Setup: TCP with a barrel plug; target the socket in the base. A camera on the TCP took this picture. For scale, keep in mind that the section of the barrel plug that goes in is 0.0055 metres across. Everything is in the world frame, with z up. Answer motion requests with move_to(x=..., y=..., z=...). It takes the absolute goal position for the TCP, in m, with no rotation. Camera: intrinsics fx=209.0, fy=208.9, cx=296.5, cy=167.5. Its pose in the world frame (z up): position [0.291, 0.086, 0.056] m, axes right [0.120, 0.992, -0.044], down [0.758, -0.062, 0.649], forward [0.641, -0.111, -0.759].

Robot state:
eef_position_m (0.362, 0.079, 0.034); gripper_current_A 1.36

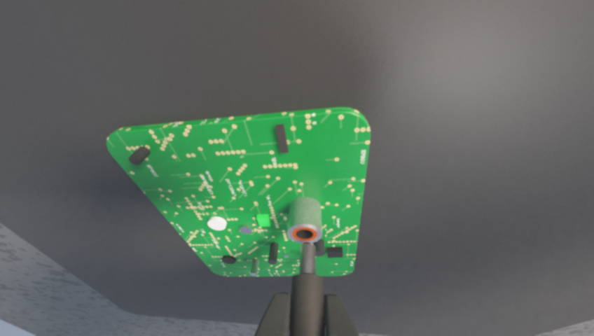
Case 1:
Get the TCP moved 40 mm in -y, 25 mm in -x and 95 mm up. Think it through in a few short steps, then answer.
Now at (0.362, 0.079, 0.034)
Move by (-0.025, -0.040, 0.095)
x: 0.362 - 0.025 = 0.337
y: 0.079 - 0.040 = 0.039
z: 0.034 + 0.095 = 0.129
So: move_to(x=0.337, y=0.039, z=0.129)

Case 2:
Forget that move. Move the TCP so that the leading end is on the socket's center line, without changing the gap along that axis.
move_to(x=0.359, y=0.078, z=0.034)
